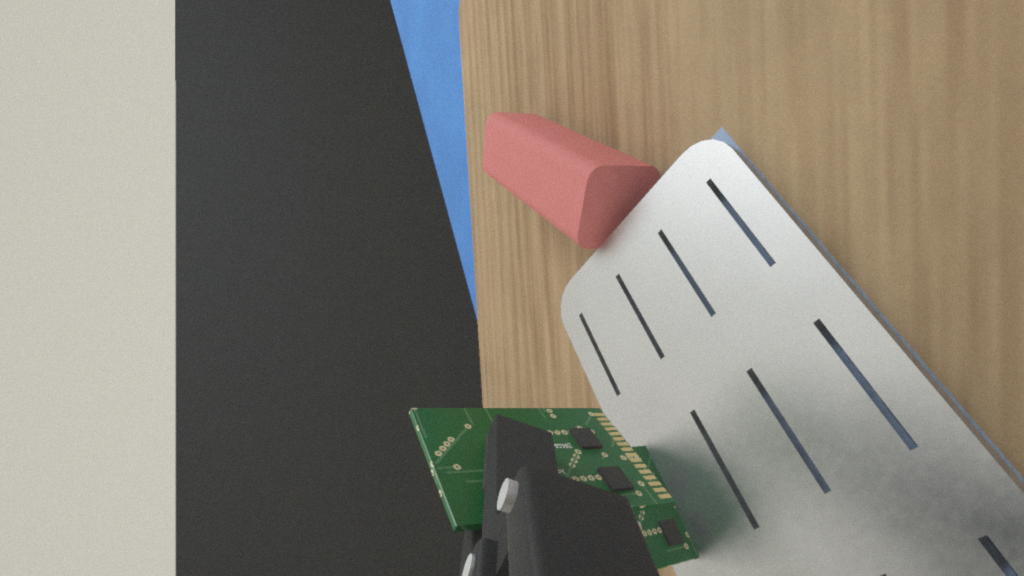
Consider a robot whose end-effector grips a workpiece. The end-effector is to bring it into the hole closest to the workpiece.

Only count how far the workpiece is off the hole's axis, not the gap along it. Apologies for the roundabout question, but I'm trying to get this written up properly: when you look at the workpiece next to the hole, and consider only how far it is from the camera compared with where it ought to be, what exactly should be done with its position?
Move it closer to the camera
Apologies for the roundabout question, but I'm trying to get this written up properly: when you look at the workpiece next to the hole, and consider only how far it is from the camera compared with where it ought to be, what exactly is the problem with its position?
It's too far from the camera
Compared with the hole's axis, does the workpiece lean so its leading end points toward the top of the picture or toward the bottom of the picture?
Down
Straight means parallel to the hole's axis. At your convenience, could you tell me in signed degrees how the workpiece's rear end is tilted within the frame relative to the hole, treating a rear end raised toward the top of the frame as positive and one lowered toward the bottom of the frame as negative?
+2°
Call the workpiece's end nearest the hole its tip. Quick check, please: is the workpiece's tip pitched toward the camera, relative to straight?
Yes
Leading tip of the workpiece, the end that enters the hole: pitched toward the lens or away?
Toward the lens
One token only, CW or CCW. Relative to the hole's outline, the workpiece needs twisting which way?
CW
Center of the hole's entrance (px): (722, 466)
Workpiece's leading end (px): (633, 452)
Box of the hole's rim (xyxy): [689, 409, 759, 529]
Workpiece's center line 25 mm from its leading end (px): (552, 457)
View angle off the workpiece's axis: 49 degrees
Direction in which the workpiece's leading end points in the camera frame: [0.87, 0.10, 0.48]
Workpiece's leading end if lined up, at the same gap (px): (648, 476)
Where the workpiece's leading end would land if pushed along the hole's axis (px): (707, 445)
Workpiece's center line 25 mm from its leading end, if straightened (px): (560, 459)
